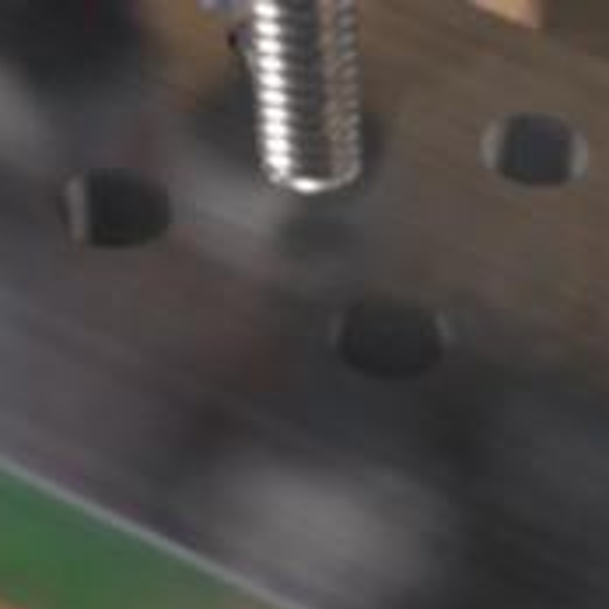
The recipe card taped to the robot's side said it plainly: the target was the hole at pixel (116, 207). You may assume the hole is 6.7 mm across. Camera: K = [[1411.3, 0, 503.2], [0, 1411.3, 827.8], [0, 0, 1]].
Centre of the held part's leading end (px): (311, 159)
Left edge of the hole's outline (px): (57, 209)
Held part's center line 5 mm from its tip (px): (307, 78)
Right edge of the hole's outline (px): (175, 205)
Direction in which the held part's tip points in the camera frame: [-0.07, 0.48, 0.87]
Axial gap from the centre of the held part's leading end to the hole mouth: 2.8 mm
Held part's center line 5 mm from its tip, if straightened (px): (309, 81)
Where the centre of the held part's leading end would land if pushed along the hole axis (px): (312, 199)

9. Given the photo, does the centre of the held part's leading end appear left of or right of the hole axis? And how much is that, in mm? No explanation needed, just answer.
11.5 mm right

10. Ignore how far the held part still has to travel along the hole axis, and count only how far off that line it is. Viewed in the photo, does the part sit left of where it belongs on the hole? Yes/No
No

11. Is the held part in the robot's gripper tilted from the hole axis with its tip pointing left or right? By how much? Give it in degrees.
1° right

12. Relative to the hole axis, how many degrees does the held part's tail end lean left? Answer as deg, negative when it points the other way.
1

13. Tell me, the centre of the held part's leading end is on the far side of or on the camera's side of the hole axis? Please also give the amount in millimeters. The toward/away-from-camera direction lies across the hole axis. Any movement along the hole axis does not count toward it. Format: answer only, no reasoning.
0.1 mm to the far side

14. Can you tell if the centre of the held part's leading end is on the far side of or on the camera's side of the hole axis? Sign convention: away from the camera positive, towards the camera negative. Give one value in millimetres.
0.1
